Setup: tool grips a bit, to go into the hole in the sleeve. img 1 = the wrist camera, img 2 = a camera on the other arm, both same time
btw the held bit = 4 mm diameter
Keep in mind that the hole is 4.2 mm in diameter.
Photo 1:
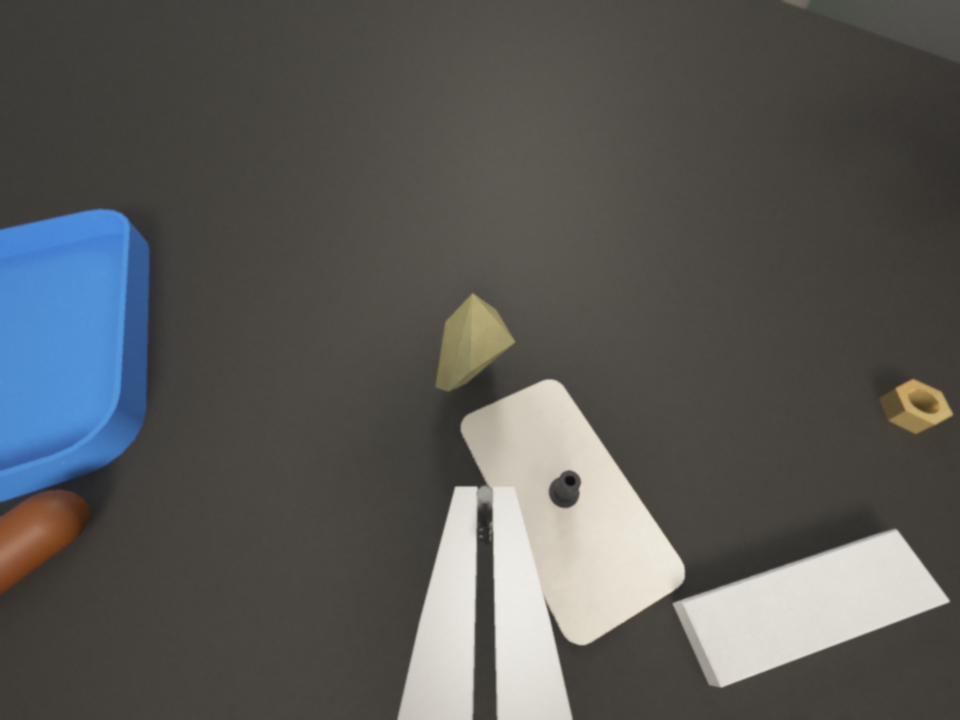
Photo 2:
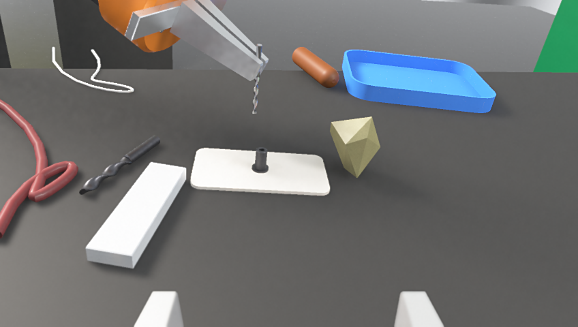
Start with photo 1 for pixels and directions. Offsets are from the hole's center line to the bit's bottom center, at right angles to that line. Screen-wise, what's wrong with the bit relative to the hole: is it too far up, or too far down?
It's too far down on the screen.

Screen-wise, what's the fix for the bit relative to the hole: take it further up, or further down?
Take it further up on the screen.
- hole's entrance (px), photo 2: [261, 149]
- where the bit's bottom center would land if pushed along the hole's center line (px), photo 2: [253, 124]
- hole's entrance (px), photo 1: [570, 480]
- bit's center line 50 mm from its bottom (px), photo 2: [258, 50]
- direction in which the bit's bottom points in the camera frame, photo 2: [-0.11, 0.85, 0.51]
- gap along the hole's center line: 9.7 mm
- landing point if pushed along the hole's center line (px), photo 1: [484, 545]
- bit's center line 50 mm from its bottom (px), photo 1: [484, 498]

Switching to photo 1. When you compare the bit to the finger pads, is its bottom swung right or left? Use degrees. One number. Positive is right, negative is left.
0
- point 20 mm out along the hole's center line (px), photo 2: [264, 124]
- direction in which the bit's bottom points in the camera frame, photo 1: [0.00, 0.53, 0.85]
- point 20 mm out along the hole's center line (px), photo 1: [580, 462]
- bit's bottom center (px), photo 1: [484, 540]
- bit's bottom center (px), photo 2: [254, 113]

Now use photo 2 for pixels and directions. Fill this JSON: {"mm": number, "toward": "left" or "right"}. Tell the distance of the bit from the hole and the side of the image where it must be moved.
{"mm": 8.0, "toward": "right"}

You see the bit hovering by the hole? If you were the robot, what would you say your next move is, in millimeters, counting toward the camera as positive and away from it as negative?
+38.4 mm

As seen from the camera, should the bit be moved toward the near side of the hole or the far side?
near
